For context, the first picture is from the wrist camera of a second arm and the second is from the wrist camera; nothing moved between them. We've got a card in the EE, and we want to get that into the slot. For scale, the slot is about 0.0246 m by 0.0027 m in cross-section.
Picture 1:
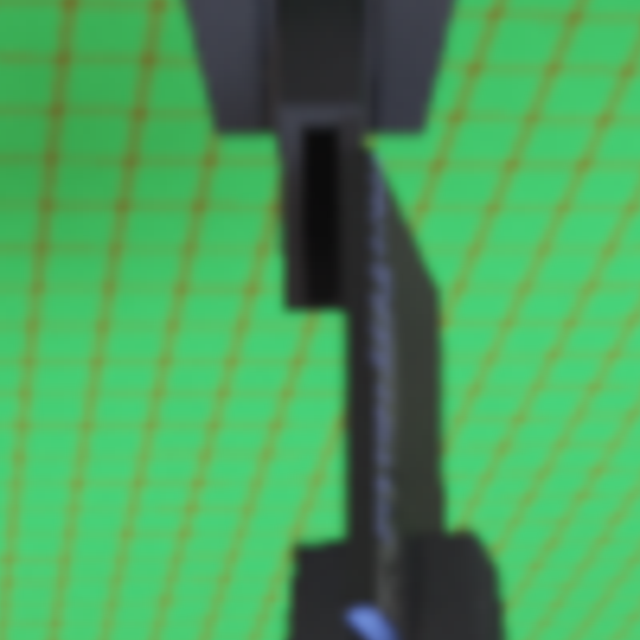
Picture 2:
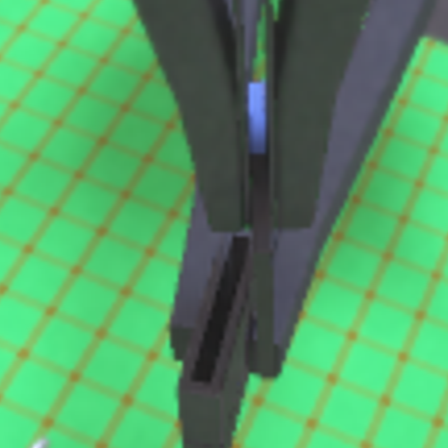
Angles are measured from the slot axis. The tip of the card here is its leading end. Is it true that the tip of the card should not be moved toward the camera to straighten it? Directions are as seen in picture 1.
Yes

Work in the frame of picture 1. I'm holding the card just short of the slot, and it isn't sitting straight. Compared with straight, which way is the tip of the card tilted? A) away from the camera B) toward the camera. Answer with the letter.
B

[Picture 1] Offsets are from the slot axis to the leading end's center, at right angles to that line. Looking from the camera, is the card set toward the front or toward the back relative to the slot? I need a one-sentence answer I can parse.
It is set toward the front.

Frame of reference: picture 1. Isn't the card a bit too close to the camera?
Yes

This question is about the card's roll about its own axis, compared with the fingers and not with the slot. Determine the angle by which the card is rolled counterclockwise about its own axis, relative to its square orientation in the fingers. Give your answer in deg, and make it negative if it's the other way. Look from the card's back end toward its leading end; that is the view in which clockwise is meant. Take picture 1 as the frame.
0

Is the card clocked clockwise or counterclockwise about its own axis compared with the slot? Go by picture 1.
Counterclockwise

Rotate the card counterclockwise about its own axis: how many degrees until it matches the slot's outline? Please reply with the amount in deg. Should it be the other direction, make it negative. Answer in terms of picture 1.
-14
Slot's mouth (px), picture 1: (319, 222)
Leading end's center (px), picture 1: (396, 225)
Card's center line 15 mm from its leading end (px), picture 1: (398, 419)
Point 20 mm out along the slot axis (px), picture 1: (319, 469)
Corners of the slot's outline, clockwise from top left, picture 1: (299, 124), (340, 124), (337, 306), (302, 306)
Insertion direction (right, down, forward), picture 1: [0.00, -0.80, 0.61]
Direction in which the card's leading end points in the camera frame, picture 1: [0.01, -0.85, 0.52]
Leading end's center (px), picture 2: (264, 299)
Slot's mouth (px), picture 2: (222, 306)
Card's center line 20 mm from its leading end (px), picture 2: (261, 219)
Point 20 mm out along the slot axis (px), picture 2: (219, 214)
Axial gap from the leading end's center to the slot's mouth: 1.3 mm
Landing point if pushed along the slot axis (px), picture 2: (264, 304)
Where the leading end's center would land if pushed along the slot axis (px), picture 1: (396, 211)
